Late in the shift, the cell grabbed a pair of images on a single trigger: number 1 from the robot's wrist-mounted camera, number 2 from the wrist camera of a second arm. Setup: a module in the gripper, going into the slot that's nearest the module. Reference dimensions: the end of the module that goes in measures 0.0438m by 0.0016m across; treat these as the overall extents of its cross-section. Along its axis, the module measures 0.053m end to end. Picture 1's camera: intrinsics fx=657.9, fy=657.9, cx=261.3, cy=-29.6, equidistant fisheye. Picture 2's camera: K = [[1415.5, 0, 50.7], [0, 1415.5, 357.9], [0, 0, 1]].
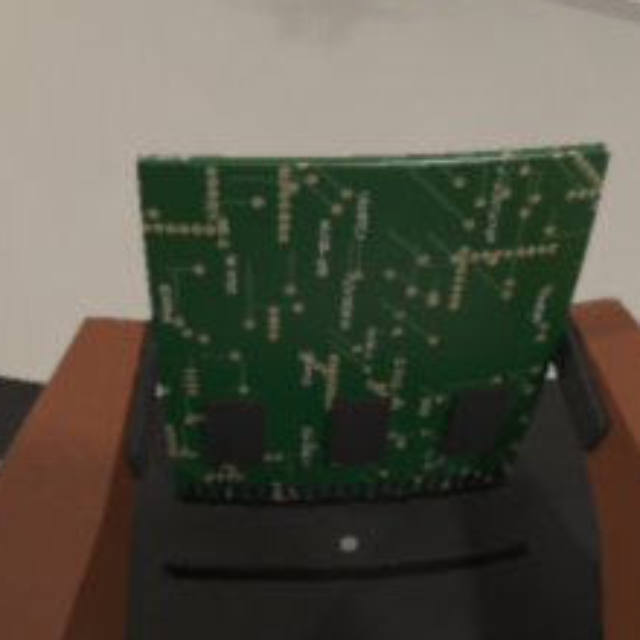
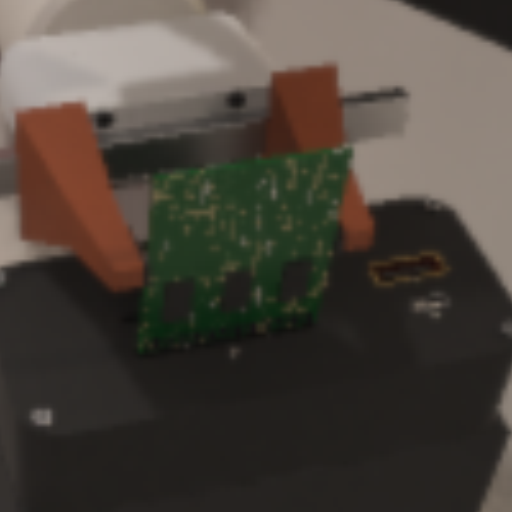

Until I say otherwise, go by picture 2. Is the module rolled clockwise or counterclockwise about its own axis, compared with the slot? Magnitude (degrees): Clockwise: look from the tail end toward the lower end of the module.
0.0 degrees
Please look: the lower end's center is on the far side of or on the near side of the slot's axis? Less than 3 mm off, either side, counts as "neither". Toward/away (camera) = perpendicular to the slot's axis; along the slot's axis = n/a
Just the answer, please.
neither
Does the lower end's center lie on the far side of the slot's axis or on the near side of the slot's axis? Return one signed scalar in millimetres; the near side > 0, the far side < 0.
0.0
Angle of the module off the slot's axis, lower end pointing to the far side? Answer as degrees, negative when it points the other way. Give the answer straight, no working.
-0.1
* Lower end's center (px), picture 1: (345, 493)
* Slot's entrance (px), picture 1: (344, 498)
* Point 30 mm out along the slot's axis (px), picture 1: (367, 353)
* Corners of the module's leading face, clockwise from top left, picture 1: (180, 486), (501, 472), (504, 480), (179, 496)
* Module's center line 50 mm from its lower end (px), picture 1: (384, 185)
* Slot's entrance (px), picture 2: (227, 339)
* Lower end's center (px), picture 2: (227, 334)
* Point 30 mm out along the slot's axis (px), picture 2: (240, 246)
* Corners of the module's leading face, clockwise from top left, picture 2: (138, 348), (312, 317), (315, 321), (140, 353)
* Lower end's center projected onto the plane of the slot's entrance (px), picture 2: (227, 339)
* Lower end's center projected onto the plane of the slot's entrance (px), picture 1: (344, 498)
